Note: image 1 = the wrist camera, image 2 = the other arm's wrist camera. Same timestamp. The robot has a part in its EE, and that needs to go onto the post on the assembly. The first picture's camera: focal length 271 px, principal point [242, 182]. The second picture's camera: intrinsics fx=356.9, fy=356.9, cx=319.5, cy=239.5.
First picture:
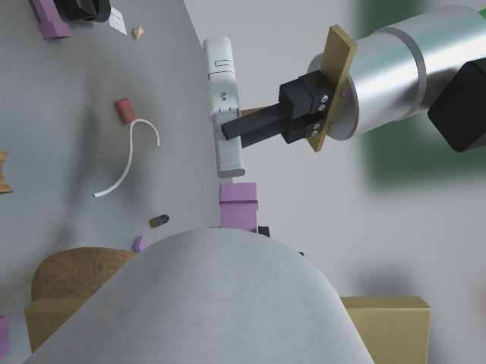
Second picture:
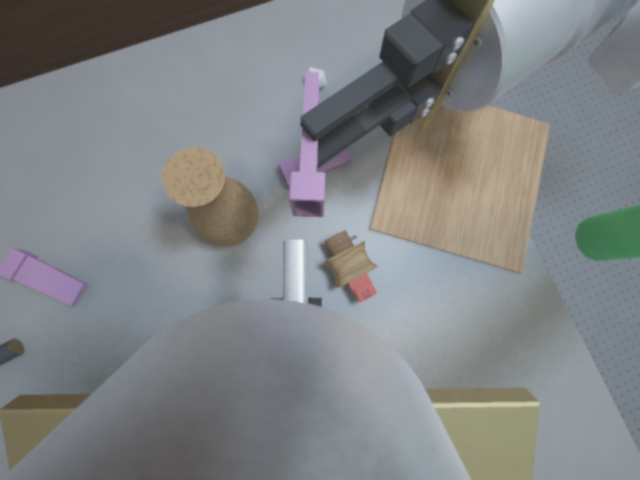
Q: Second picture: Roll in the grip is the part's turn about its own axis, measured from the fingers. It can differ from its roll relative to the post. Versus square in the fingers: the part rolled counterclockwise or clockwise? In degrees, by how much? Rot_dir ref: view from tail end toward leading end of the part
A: 0°

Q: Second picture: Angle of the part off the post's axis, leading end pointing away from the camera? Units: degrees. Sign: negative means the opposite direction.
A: -7

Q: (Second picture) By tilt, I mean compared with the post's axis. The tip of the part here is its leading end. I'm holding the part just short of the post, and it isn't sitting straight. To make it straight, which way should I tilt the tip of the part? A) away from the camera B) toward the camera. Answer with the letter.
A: A

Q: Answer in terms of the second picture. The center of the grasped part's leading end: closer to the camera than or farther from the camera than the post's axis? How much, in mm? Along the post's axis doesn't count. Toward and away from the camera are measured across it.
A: 4.0 mm closer

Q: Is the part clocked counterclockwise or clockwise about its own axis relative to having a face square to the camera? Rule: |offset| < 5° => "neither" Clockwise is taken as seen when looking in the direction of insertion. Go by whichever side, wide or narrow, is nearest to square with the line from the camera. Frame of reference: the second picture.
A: neither
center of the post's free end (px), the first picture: [231, 173]
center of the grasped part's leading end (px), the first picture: [239, 188]
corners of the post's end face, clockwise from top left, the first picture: [216, 171], [245, 168], [245, 175], [218, 179]
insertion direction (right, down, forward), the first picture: [-0.12, -0.88, 0.47]
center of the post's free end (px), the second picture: [296, 242]
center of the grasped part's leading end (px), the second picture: [307, 209]
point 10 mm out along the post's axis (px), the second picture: [296, 220]
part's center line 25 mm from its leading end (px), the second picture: [309, 156]
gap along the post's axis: 14.1 mm
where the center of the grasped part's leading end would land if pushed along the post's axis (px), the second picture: [307, 241]
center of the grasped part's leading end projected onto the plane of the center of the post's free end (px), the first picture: [236, 169]

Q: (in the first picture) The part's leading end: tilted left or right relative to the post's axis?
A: right

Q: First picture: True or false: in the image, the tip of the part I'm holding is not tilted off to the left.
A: True
